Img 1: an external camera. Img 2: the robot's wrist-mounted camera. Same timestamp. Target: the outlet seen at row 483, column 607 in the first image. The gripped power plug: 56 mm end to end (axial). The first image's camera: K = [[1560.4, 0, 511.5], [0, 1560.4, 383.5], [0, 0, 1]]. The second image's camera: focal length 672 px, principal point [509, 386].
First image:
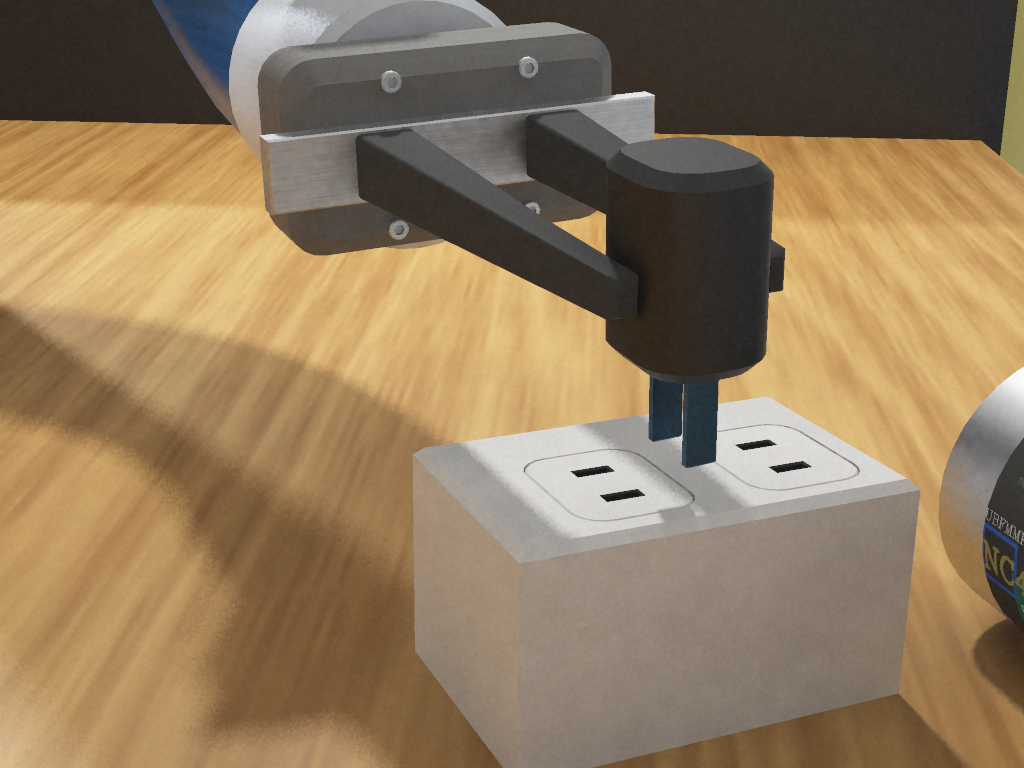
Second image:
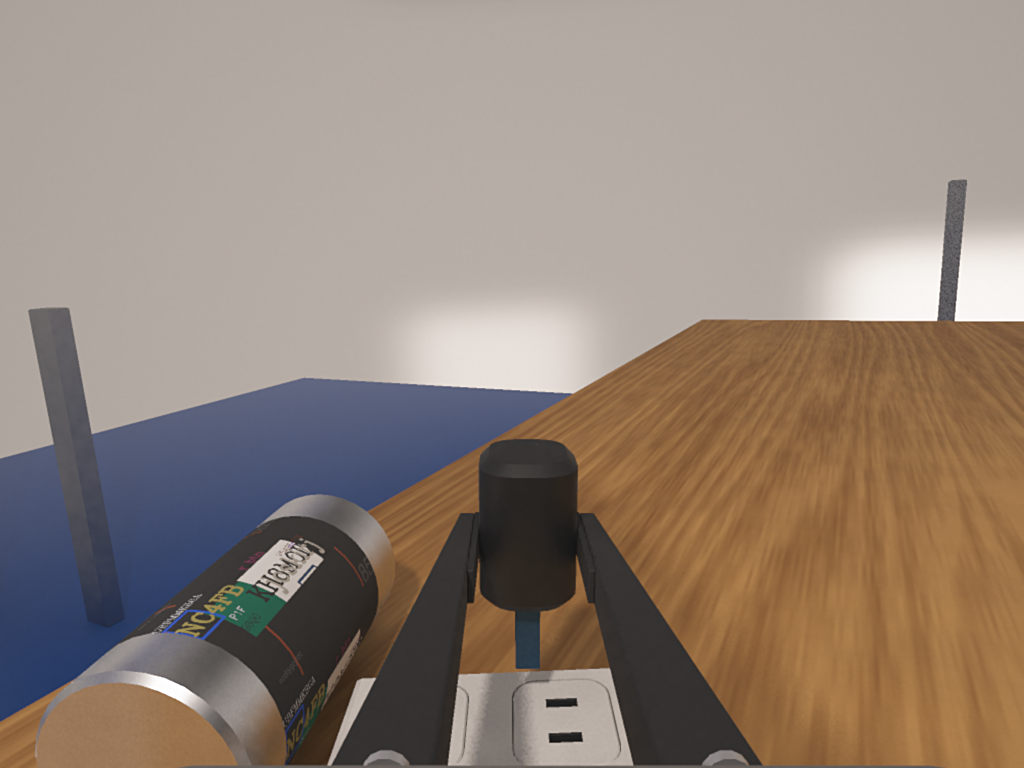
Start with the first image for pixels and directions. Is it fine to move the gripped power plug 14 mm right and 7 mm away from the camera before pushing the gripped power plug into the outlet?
Not yet. That move goes the wrong way. Tilt the gripped power plug's top 3 degrees away from the camera, pivoting on its tip. Shift the gripped power plug 14 mm left and 7 mm away from the camera. Then slide it straight in.
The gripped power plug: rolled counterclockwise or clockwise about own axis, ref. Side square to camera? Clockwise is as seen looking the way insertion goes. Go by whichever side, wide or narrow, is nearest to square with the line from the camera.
Counterclockwise
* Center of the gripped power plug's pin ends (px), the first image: [681, 451]
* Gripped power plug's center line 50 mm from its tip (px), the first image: [688, 189]
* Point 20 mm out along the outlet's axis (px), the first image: [610, 385]
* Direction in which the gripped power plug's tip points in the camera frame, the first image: [0.02, 0.92, 0.38]
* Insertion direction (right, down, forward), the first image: [-0.01, 0.94, 0.33]
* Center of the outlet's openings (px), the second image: [563, 719]
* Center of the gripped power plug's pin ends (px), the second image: [526, 654]
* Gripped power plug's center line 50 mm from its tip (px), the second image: [527, 474]
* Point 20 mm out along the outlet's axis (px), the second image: [561, 648]
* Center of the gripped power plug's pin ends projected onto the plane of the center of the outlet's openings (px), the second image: [528, 687]
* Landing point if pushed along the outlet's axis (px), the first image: [679, 501]
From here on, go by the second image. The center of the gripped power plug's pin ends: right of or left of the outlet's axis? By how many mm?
Left, 9 mm
